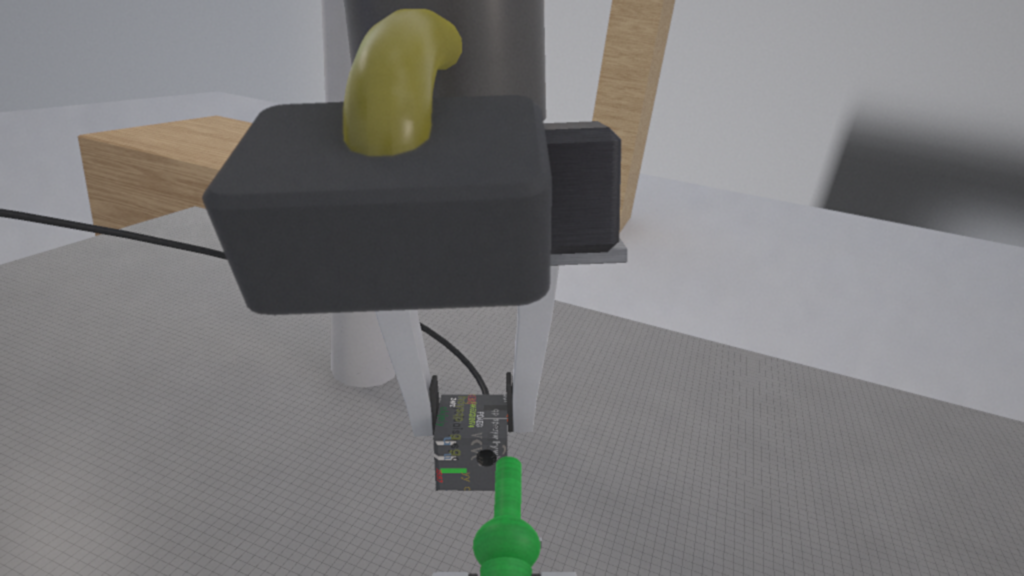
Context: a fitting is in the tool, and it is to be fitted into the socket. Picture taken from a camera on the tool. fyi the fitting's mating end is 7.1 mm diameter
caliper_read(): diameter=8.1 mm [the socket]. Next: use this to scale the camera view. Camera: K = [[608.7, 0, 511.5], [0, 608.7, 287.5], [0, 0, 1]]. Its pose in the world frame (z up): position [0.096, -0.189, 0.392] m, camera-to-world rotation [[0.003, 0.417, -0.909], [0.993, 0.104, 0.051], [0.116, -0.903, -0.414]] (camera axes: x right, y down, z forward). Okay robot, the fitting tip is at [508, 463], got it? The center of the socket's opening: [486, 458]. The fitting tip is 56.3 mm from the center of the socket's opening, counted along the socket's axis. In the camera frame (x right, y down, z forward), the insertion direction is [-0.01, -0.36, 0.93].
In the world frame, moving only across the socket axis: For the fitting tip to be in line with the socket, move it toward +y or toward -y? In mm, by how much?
4 mm -y
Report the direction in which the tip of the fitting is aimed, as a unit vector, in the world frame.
[-0.97, -0.01, 0.22]
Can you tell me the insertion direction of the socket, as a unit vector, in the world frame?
[-1.00, 0.00, -0.06]
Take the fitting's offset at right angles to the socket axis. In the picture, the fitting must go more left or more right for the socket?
More left
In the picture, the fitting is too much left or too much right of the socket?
Too much right
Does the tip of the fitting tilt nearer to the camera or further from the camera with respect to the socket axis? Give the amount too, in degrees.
16 degrees nearer
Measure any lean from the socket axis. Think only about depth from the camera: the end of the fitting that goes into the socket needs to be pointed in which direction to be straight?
Away from the camera
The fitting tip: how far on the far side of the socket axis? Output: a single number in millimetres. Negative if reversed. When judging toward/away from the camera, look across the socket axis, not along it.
-41
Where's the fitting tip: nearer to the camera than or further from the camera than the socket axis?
Nearer
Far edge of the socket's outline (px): [486, 467]
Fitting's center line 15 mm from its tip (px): [507, 512]
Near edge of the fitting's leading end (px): [509, 456]
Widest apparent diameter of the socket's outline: 21 px
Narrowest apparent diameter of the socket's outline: 17 px
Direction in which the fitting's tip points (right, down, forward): [0.02, -0.61, 0.79]
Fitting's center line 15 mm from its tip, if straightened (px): [509, 500]
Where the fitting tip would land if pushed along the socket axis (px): [508, 366]
